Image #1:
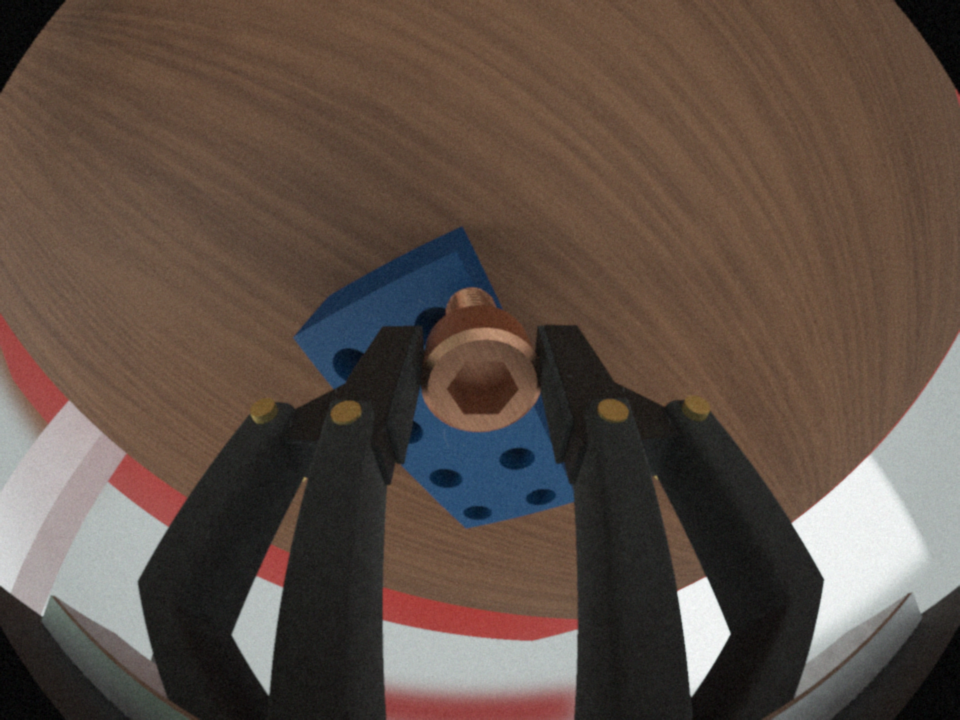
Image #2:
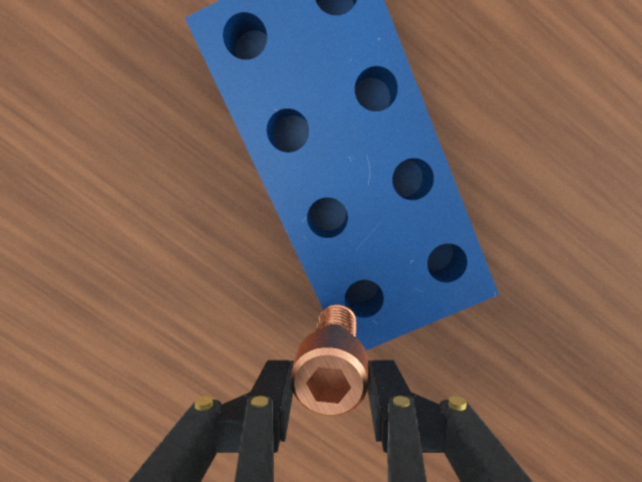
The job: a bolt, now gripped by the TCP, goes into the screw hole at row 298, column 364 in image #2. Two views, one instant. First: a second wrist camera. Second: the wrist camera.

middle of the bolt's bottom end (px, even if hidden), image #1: (470, 310)
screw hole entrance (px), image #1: (438, 329)
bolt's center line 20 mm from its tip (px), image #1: (474, 336)
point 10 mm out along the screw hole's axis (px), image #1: (434, 344)
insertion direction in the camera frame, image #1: [0.00, -0.56, 0.83]
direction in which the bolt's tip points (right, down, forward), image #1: [-0.08, -0.47, 0.88]
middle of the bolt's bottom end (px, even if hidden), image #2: (337, 321)
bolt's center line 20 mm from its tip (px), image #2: (334, 345)
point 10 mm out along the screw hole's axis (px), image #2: (366, 306)
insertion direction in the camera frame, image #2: [0.00, -0.19, 0.98]
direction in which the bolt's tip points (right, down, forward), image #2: [0.08, -0.29, 0.96]
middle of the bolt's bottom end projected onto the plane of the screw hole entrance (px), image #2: (337, 318)
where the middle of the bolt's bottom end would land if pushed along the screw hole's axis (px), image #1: (471, 305)
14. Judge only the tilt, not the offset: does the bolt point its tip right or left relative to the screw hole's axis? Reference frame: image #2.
right
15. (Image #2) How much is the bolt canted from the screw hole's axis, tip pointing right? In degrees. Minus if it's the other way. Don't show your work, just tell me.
5
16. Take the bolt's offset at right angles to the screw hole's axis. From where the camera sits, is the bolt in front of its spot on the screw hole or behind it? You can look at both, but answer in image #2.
behind
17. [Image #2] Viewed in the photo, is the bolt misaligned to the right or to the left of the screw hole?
Left
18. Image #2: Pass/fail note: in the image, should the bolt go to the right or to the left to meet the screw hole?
To the right
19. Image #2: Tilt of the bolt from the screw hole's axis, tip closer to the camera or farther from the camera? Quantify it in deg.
5° closer
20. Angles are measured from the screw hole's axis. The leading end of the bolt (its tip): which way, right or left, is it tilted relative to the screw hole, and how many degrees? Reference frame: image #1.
Left, 3°
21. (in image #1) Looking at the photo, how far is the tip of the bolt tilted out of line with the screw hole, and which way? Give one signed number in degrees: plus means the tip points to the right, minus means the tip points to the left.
-3°
